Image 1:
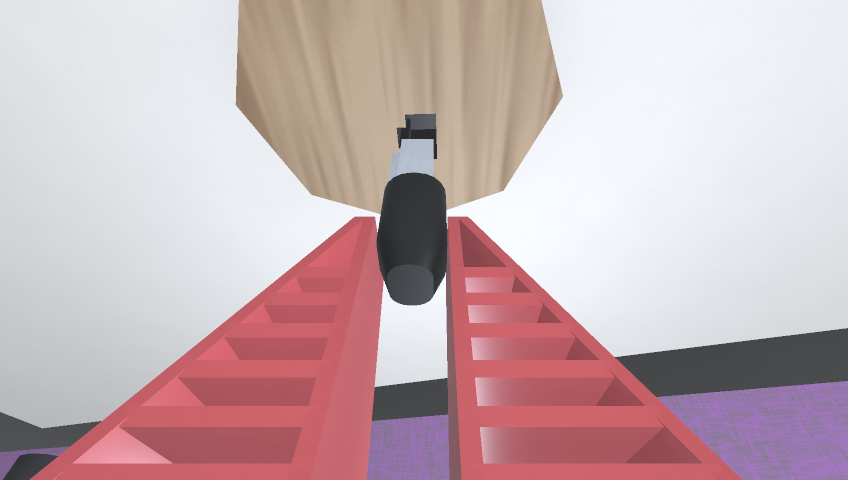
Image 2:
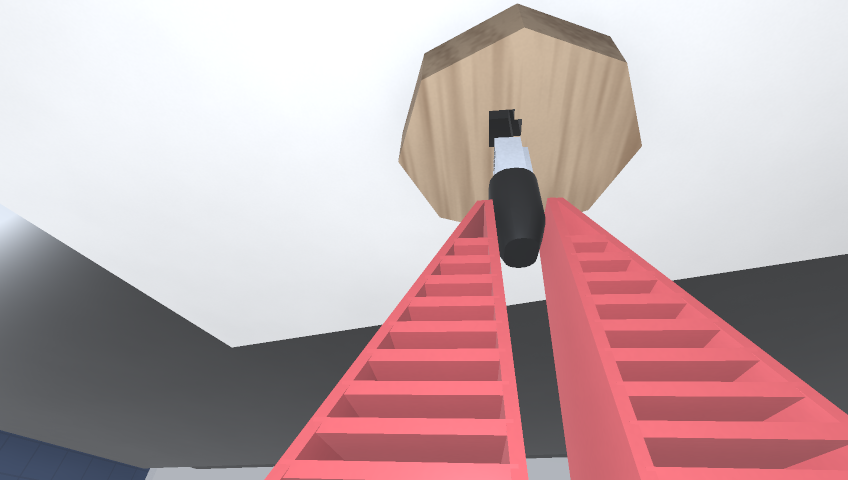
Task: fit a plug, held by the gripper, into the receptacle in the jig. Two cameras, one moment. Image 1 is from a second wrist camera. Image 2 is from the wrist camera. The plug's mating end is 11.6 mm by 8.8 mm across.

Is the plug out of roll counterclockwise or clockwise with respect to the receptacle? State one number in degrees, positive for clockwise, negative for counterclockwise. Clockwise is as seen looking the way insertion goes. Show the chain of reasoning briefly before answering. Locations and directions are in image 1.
Across its leading end, its midline runs from (398, 161) to (438, 162)
Matched to the receptacle, that would run from (398, 162) to (438, 161)
So it's rolled about 2° clockwise
Final answer: 2
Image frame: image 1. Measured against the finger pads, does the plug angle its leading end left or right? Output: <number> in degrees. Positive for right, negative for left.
0
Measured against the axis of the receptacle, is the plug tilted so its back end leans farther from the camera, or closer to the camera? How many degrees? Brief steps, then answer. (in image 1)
If it were straight, the plug would be seen about 34° from end-on
It's seen about 34° from end-on
Its back end leans 34 - 34 = 0°
Final answer: 0°
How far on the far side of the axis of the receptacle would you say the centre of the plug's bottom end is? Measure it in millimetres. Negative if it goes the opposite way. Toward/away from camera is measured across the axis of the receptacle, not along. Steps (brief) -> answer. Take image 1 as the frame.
Image 1: leading end at (418, 162), receptacle at (421, 137)
Image 2: leading end at (506, 154), receptacle at (501, 128)
Let g be the gap along the axis, d the offset away from image 1's camera, and s the offset to the right in image 1
s ≈ -0.5 mm
In image 1 it looks 5.2 mm out along the axis: 0.5 g + 0.86 d = 5.2
In image 2 it looks 7.0 mm out along the axis: 0.56 g - 0.81 d - 0.2 s = 7.0
Solving: g = 11.4 mm, d = -0.6 mm
Final answer: -0.6
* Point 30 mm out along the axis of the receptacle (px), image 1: (417, 221)
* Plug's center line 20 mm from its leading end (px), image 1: (414, 223)
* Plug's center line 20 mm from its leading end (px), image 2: (513, 206)
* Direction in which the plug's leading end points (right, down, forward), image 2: [0.03, -0.75, 0.66]
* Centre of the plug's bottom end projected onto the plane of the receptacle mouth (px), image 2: (502, 130)
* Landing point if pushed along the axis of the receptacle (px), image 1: (419, 135)
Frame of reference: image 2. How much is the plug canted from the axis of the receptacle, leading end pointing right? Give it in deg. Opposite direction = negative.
0
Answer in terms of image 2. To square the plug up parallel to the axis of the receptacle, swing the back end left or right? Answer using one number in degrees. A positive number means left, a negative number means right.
0
